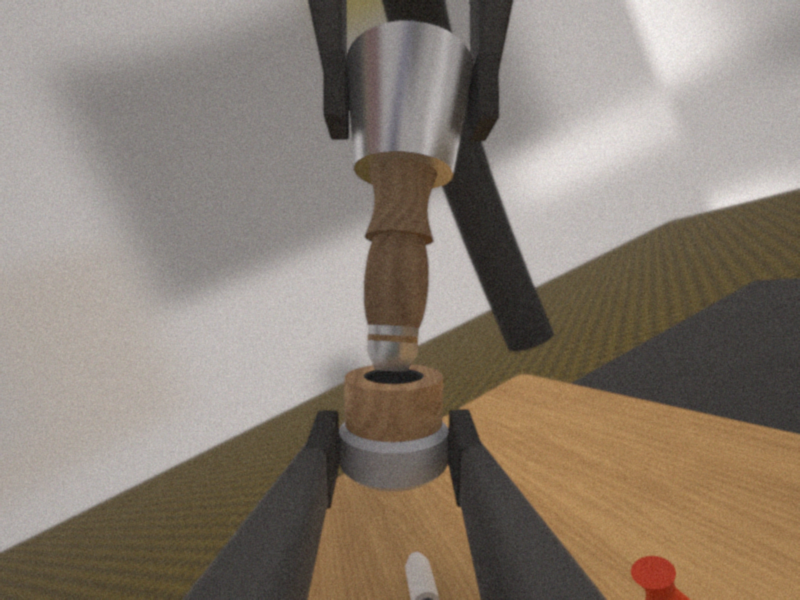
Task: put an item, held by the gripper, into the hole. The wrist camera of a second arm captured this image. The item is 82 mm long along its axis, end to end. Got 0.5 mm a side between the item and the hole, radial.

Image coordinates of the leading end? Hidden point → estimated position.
[390, 370]

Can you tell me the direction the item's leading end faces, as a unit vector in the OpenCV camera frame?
[-0.06, 0.99, -0.10]

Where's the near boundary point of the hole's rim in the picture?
[393, 383]

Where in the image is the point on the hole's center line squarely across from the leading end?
[393, 371]

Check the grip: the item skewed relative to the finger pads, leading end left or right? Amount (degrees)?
Left, 4 degrees

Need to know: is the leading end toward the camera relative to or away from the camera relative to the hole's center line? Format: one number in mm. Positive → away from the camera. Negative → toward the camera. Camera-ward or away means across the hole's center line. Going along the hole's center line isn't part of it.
1.4

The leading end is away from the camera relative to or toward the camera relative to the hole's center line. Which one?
Away

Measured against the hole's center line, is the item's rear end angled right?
Yes

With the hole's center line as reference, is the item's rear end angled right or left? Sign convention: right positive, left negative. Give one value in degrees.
4

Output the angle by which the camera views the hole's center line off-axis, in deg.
74 degrees

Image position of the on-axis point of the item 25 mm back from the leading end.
[396, 273]

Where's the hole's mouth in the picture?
[393, 375]

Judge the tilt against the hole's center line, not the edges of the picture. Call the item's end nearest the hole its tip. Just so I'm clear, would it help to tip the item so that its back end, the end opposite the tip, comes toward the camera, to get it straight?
Yes

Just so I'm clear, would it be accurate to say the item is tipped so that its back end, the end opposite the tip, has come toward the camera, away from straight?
No

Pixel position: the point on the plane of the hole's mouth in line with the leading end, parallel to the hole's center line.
[390, 374]
